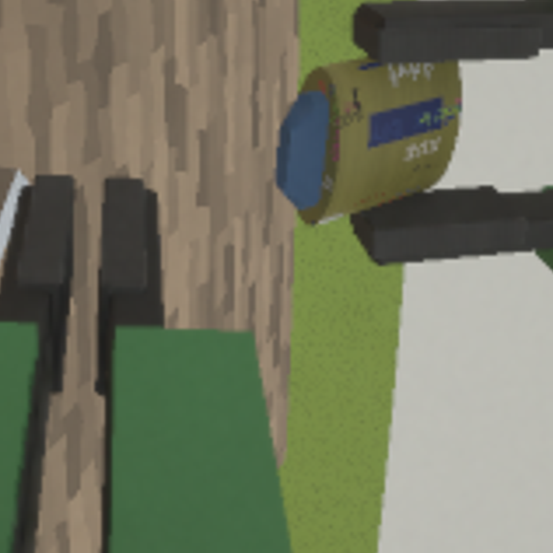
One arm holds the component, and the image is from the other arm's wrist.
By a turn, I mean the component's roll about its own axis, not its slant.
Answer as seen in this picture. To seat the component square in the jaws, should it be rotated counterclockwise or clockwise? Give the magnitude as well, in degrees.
9° counterclockwise
